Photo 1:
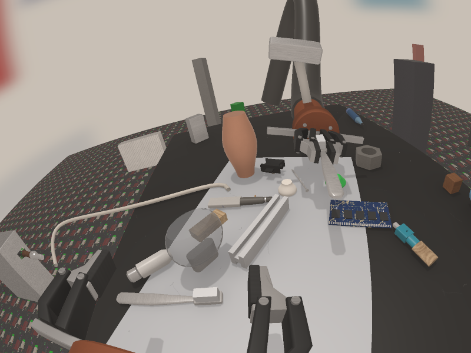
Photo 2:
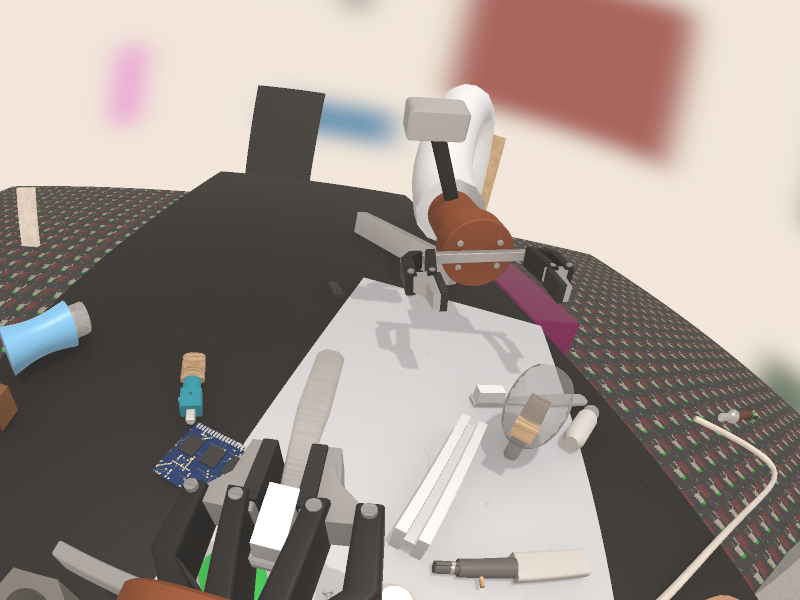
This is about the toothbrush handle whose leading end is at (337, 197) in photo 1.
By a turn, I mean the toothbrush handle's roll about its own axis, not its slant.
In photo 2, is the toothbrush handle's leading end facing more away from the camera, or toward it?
Away
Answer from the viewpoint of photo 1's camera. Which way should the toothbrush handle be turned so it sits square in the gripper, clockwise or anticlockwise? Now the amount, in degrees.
Clockwise, 10°
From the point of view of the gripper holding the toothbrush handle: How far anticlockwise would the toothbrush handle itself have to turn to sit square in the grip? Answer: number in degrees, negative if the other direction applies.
+10
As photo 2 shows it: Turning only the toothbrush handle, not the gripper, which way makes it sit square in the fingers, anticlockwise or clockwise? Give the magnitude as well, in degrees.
Anticlockwise, 10°
